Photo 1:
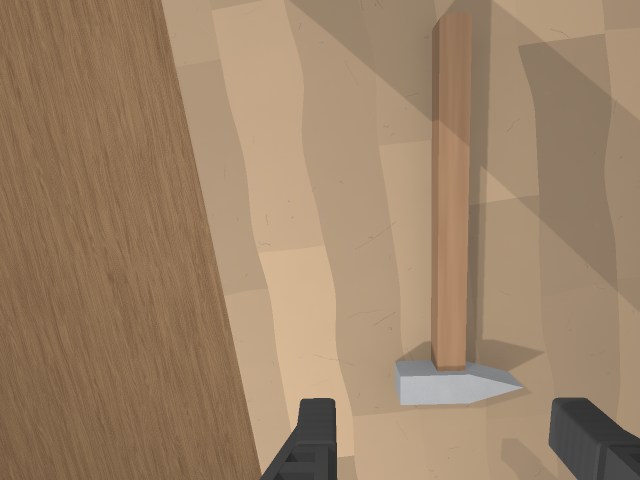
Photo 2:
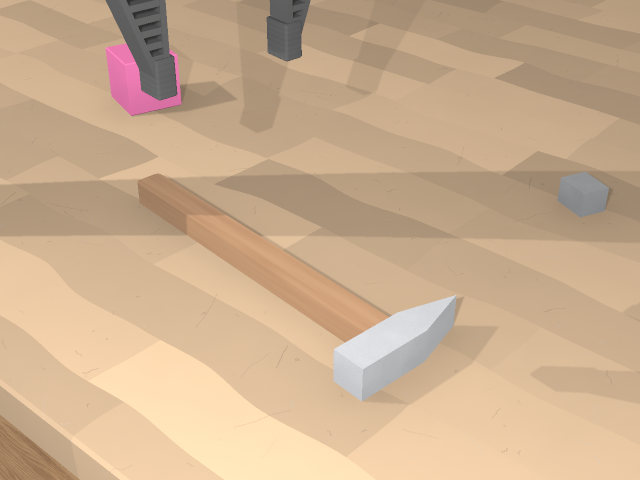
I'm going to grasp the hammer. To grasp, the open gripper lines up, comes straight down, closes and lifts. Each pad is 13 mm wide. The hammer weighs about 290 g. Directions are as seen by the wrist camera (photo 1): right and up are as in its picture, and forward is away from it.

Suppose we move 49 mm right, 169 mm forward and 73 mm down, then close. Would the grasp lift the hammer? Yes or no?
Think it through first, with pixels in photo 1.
Open fingertips: (390, 407) and (474, 406)
Their height above the table: 4 mm
Way in: clear.
Between the pads: nothing. They close 7 mm to the side of it.
Answer: No
